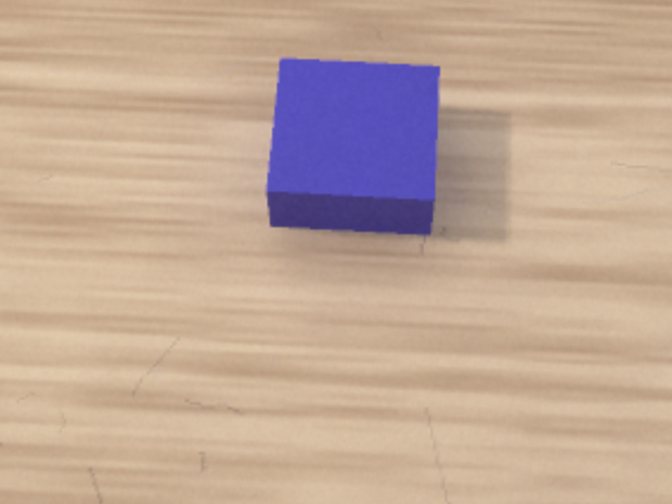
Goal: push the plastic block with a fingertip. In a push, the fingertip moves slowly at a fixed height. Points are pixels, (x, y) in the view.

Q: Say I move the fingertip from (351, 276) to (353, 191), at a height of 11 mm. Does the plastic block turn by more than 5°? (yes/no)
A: no
